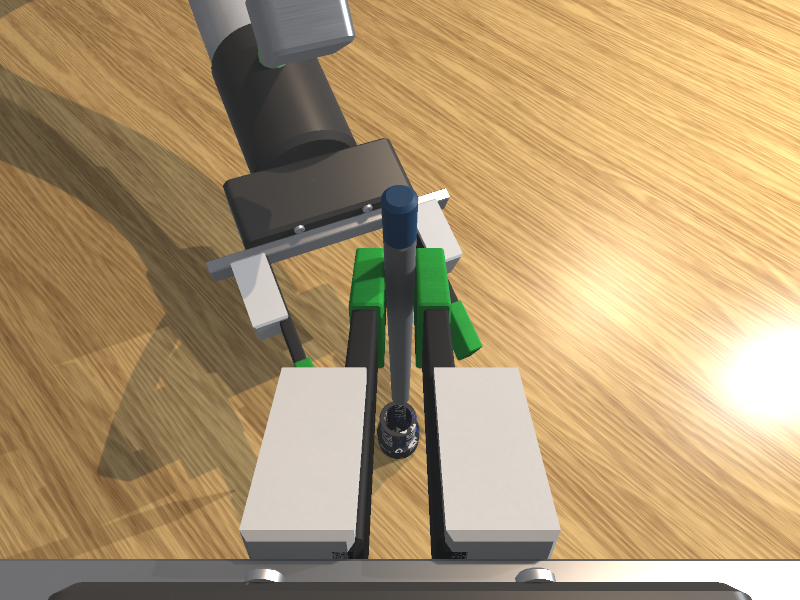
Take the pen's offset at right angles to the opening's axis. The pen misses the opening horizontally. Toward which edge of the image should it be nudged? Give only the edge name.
left
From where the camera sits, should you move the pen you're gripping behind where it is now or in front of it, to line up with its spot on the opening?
In front
